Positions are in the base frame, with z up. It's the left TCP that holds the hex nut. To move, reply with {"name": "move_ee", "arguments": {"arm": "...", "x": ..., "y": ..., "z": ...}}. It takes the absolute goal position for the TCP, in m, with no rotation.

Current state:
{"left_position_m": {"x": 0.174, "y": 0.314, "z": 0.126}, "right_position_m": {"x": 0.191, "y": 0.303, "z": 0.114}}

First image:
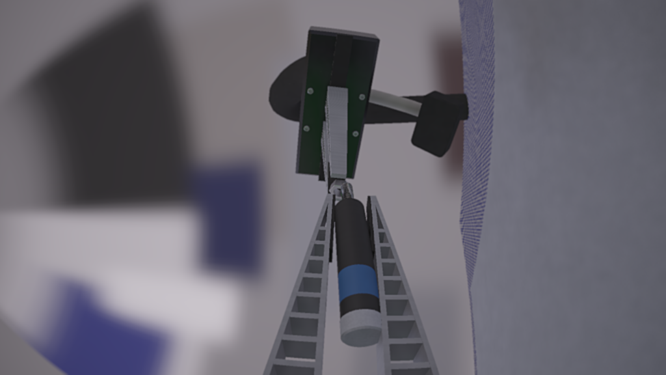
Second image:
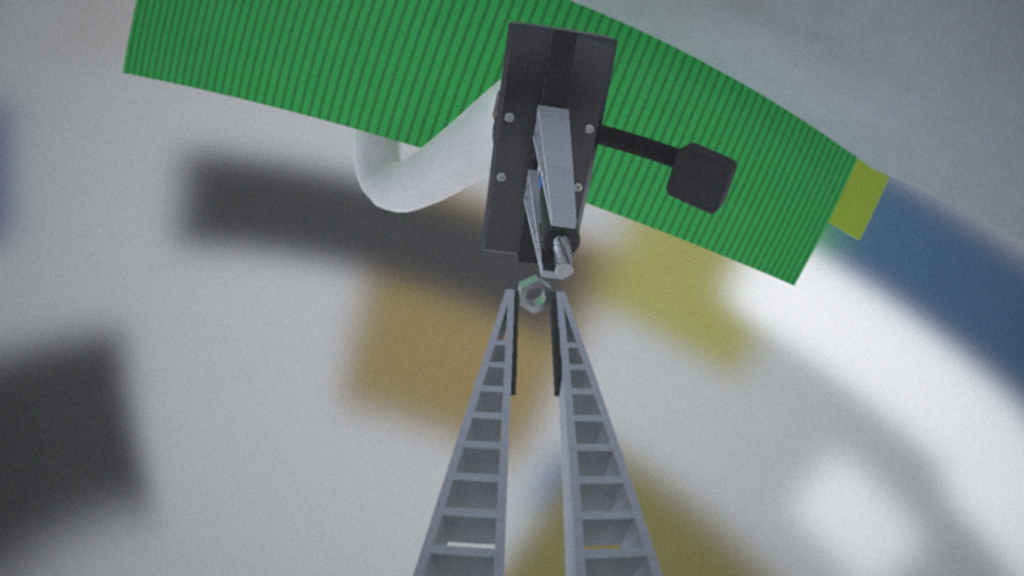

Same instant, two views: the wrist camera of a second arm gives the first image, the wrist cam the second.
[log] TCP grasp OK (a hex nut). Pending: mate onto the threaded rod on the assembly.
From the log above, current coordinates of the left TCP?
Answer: {"x": 0.174, "y": 0.314, "z": 0.126}
